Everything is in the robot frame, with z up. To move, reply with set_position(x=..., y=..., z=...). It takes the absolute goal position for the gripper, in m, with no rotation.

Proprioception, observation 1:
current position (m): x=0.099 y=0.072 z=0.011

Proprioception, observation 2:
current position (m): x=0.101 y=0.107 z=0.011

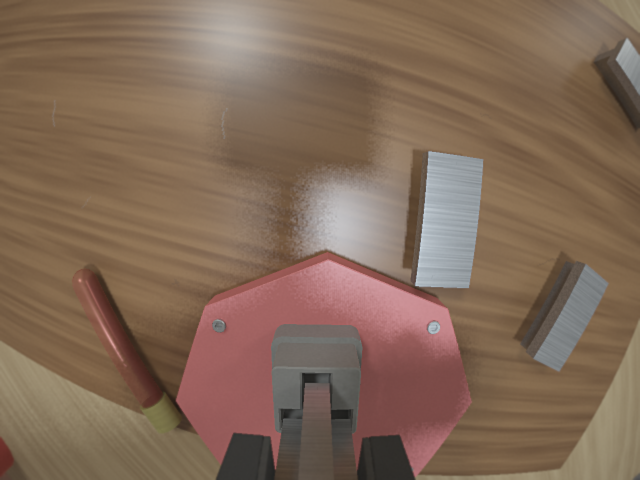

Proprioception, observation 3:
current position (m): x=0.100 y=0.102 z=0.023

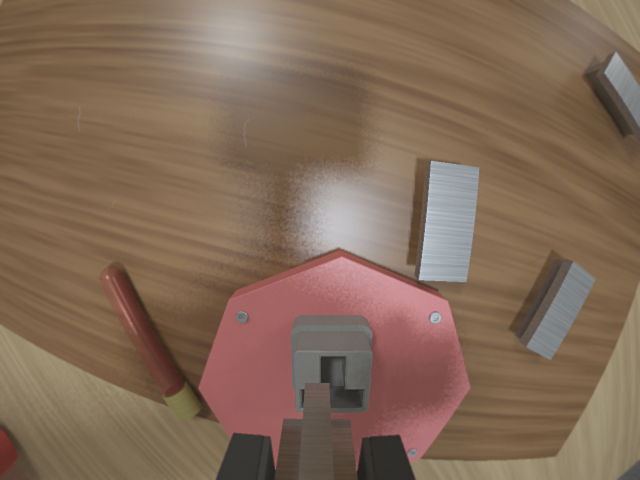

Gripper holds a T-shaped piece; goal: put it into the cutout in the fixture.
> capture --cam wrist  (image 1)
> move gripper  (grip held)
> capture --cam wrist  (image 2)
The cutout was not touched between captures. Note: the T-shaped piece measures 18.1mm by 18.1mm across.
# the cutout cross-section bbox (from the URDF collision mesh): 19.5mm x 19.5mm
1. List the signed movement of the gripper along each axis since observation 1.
x=0.001 y=0.030 z=0.012
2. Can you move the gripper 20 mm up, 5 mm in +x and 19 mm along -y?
set_position(x=0.105, y=0.083, z=0.043)
